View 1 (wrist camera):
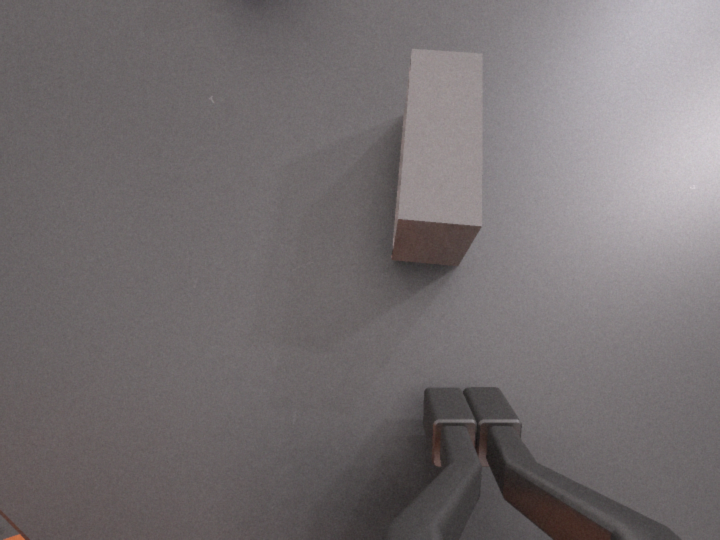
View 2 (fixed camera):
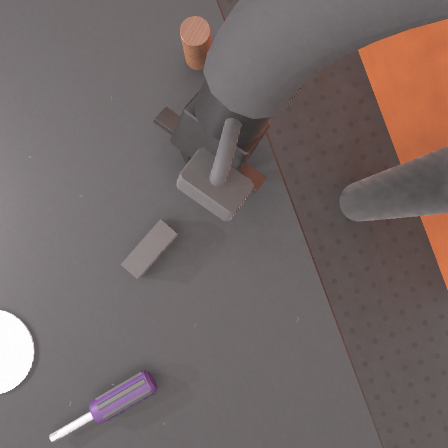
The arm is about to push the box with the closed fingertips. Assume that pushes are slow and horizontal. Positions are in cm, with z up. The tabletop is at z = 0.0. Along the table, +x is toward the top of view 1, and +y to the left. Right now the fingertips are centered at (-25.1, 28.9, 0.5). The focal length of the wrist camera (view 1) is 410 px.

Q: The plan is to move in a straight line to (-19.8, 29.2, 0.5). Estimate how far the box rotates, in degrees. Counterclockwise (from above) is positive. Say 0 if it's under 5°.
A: 0

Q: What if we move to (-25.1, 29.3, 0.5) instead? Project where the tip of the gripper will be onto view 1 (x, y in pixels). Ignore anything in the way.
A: (446, 407)
